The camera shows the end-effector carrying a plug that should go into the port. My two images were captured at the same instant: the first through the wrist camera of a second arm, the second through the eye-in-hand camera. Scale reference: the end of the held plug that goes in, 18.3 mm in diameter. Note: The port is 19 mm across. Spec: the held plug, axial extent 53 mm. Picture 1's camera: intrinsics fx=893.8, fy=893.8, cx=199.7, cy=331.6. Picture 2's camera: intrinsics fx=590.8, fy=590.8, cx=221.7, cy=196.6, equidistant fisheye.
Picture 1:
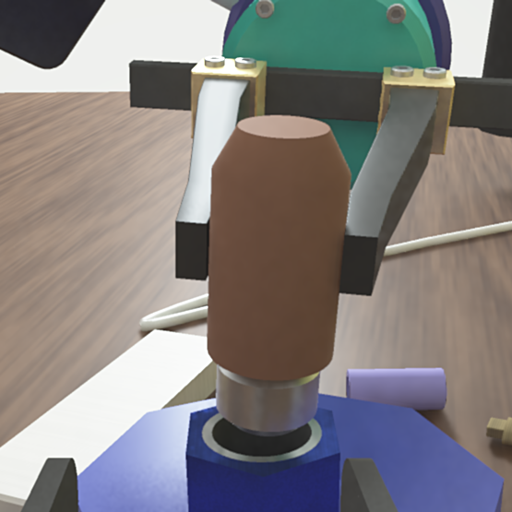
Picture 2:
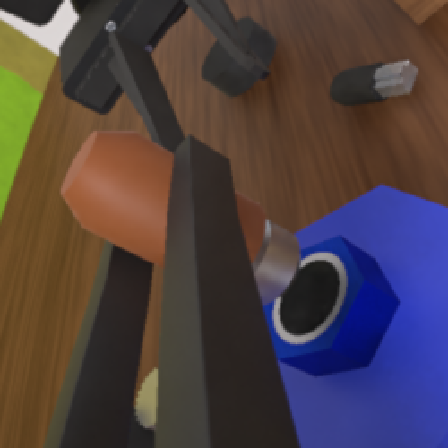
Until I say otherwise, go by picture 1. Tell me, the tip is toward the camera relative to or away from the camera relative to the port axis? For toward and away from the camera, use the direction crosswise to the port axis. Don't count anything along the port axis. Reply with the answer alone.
toward
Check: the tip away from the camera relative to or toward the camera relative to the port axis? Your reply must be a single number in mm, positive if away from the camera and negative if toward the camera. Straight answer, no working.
-5
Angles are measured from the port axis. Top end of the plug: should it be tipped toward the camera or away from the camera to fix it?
away
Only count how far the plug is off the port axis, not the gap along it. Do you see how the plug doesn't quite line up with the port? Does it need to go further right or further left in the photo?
It needs to go further left.
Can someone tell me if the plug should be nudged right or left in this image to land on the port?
It should be nudged left.
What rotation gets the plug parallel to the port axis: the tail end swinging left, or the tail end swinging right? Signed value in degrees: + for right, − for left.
-4
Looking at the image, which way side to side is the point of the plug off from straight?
Left
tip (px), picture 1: (265, 416)
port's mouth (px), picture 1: (261, 431)
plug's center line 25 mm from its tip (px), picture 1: (273, 291)
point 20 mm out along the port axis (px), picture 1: (260, 334)
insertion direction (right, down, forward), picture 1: [0.04, 0.92, 0.38]
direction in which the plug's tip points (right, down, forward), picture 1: [-0.02, 0.89, 0.45]
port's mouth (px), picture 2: (308, 297)
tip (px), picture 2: (282, 273)
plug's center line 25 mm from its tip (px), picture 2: (193, 225)
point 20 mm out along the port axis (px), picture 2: (244, 261)
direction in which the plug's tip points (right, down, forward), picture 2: [0.80, 0.46, 0.38]
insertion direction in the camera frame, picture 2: [0.75, 0.47, 0.46]
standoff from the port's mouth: 6 mm
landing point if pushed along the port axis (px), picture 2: (300, 283)
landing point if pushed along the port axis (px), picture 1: (265, 445)
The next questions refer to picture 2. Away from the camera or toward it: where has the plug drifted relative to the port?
Away from it
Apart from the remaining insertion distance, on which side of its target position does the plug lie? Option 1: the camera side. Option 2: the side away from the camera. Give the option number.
2
